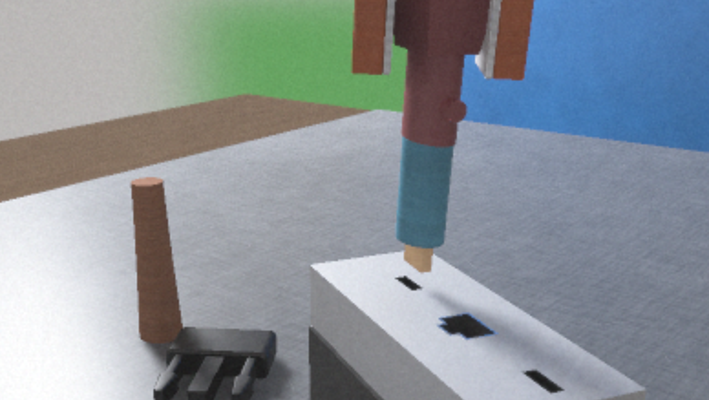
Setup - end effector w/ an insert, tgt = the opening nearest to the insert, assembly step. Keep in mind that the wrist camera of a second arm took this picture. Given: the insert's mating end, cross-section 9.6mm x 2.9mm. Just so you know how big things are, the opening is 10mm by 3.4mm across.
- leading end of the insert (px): (417, 265)
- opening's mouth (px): (408, 283)
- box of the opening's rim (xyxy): [394, 275, 423, 290]
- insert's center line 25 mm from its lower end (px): (425, 169)
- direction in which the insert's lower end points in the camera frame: [-0.03, 0.89, 0.45]
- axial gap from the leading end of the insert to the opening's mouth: 0.005 m
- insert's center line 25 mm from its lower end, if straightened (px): (420, 169)
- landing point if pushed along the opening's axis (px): (416, 284)
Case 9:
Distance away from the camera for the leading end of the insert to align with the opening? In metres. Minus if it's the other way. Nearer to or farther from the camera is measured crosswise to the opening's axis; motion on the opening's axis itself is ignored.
0.001
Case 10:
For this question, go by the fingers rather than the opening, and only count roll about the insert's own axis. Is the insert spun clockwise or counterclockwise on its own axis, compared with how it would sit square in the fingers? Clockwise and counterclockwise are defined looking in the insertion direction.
counterclockwise
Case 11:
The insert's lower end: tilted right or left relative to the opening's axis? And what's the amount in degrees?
2.5° left
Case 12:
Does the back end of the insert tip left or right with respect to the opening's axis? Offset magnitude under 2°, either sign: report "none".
right
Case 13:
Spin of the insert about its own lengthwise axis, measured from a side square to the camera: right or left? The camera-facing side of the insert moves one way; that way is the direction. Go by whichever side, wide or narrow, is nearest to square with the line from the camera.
right
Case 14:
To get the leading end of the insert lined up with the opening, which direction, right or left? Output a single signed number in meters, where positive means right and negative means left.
-0.002
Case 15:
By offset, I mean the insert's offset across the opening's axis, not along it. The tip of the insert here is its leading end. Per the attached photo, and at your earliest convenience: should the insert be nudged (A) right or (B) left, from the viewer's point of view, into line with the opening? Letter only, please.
B
